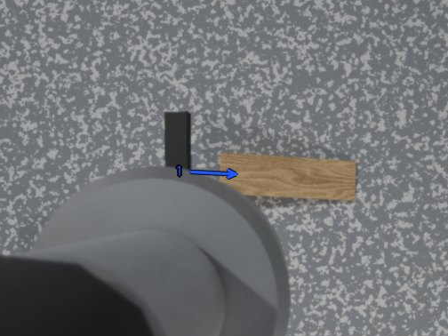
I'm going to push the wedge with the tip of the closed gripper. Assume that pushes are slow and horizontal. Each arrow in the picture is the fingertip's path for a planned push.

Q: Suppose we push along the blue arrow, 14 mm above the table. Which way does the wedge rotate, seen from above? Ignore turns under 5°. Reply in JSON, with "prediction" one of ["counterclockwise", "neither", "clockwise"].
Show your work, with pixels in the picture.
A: The push goes from (191, 171) to (235, 174).
In the picture, it goes mostly right.
The center of mass is at (271, 176).
The push's line passes through the center of mass.
Pushing right, through the center of mass, slides it with almost no turn.
Answer: {"prediction": "neither"}
